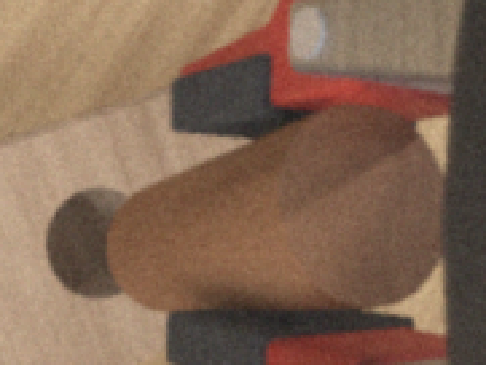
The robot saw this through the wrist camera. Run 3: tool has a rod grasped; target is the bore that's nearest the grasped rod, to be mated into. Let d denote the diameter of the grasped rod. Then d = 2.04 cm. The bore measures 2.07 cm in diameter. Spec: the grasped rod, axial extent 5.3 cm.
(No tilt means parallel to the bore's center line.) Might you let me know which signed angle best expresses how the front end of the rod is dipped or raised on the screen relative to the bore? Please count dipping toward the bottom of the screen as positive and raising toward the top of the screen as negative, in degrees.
+6°
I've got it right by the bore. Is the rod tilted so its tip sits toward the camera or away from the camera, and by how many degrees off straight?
Tip away from the camera, 7°
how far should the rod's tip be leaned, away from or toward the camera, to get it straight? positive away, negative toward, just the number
-7°
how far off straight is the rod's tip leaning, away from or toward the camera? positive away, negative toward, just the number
+7°
